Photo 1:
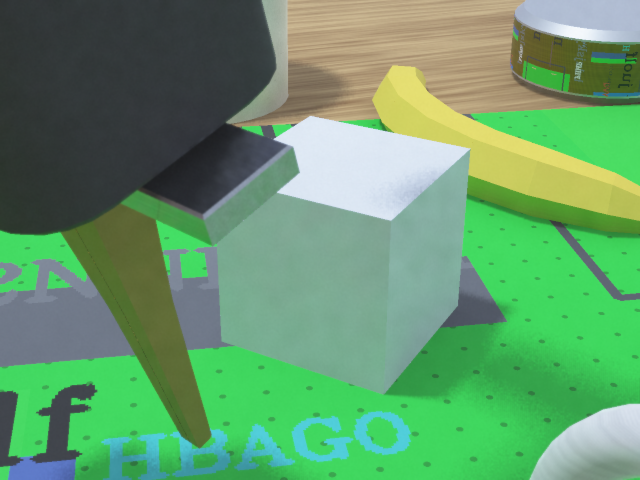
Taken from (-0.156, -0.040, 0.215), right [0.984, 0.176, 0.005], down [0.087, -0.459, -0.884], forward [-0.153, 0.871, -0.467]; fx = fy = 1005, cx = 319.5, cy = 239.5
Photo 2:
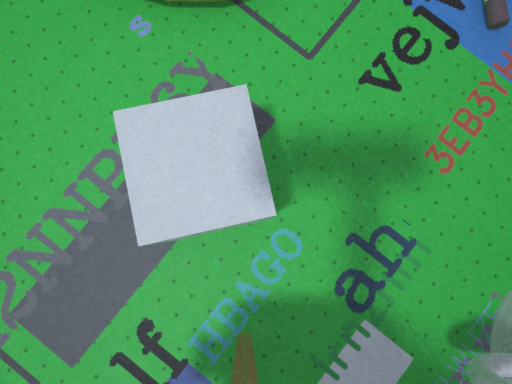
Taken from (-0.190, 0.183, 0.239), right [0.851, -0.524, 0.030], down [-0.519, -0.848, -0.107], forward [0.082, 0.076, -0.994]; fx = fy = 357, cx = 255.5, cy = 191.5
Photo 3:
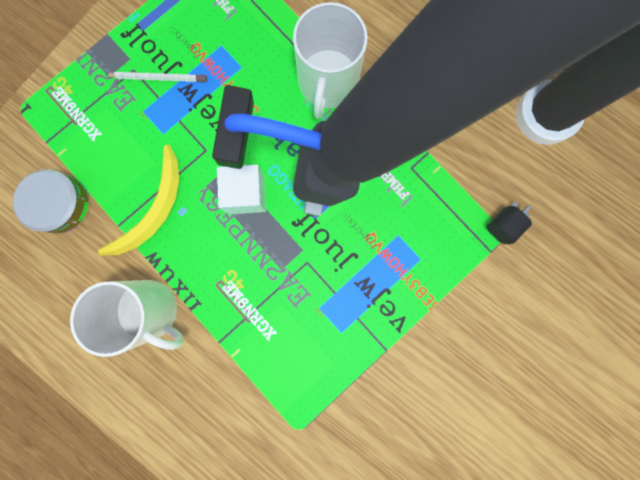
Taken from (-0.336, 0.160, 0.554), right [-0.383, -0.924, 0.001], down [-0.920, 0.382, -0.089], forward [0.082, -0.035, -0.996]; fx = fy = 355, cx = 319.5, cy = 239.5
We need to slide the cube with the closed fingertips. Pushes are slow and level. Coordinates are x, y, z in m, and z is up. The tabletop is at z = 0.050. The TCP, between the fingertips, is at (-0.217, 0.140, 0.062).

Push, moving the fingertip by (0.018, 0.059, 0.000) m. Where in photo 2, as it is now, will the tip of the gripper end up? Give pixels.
(212, 210)

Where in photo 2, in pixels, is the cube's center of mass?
(202, 173)

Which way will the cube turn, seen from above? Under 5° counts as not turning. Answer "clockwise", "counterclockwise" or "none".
none

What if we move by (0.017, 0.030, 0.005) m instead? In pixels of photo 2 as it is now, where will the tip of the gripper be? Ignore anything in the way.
(241, 263)

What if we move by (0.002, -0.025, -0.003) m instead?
(275, 378)

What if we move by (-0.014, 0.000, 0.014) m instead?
(216, 363)
